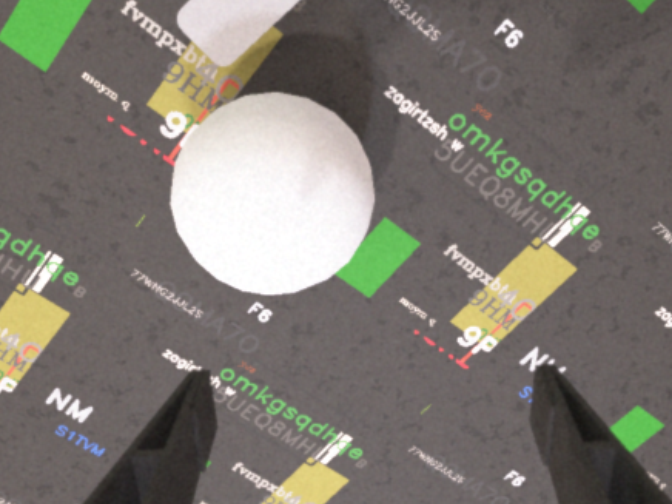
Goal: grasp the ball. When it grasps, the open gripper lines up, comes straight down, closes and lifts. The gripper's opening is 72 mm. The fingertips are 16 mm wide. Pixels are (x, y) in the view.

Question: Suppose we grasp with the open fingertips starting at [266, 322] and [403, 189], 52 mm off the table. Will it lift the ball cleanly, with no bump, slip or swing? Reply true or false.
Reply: false
